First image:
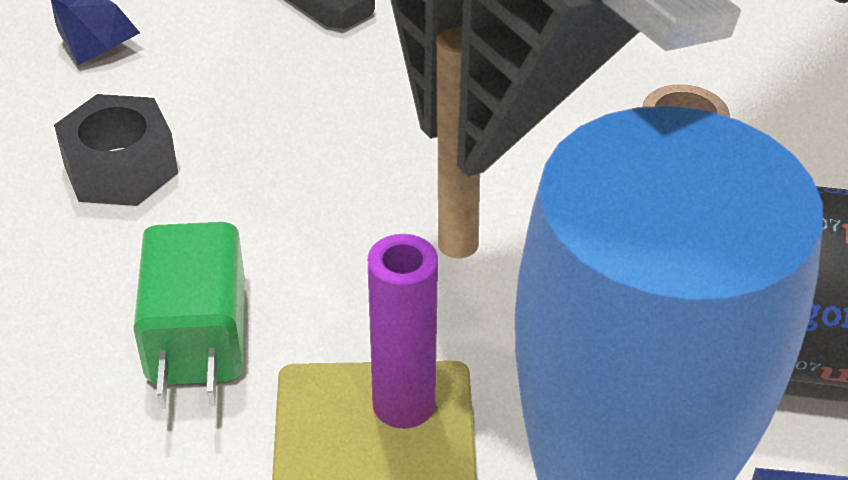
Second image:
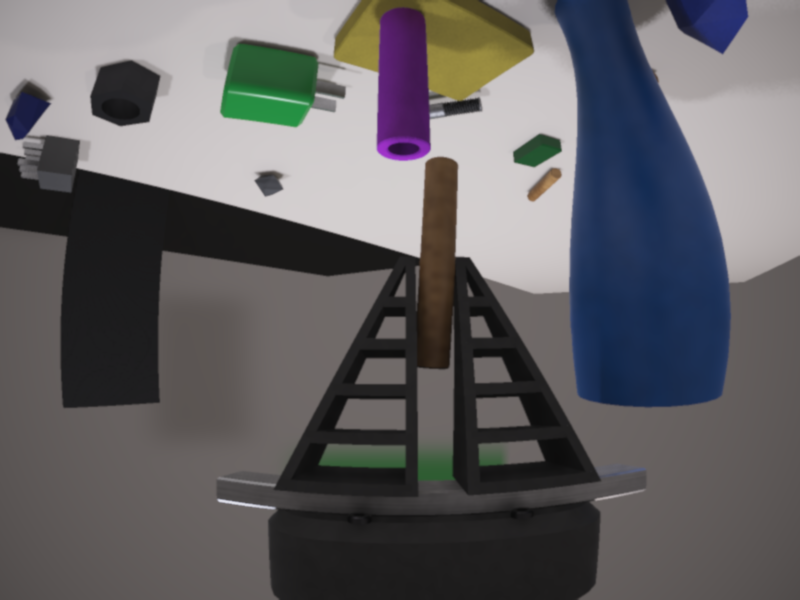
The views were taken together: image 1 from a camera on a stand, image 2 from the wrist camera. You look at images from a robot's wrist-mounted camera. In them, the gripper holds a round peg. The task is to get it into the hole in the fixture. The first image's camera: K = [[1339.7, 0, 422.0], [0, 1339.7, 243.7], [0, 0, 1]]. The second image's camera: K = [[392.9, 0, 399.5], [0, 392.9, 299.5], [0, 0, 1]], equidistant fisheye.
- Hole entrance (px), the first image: (402, 257)
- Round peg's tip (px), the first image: (458, 246)
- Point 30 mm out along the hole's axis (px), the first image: (401, 159)
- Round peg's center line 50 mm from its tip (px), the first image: (459, 57)
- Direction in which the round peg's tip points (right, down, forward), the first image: [0.01, 0.75, 0.66]
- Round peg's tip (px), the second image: (441, 163)
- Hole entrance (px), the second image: (403, 150)
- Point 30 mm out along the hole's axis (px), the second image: (404, 247)
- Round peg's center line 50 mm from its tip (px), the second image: (432, 349)
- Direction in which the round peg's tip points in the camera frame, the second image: [0.07, -0.99, 0.10]
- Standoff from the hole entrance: 8.1 mm
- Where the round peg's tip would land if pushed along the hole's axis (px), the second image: (440, 137)
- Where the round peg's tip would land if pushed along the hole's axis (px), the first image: (457, 271)

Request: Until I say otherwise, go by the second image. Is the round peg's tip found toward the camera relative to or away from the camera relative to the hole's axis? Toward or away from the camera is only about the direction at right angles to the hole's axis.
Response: Toward

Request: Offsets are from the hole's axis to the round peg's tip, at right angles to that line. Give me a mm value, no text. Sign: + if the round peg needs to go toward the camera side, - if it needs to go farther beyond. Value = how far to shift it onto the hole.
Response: -7.7

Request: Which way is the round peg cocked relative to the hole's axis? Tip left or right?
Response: Right

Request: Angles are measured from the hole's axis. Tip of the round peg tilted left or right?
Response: Right

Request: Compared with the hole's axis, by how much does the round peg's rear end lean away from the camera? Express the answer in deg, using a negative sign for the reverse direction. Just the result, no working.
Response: -1

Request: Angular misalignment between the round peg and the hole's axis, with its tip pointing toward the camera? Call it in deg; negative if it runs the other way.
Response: -1
